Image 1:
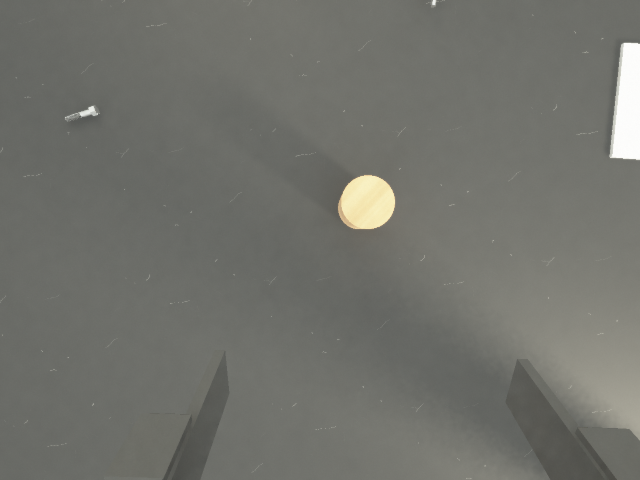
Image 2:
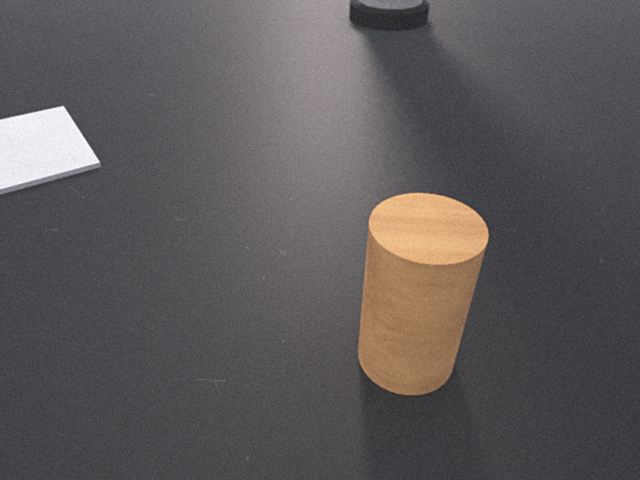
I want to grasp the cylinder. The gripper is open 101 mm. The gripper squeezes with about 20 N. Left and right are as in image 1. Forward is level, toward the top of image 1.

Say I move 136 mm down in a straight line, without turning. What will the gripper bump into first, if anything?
Nothing
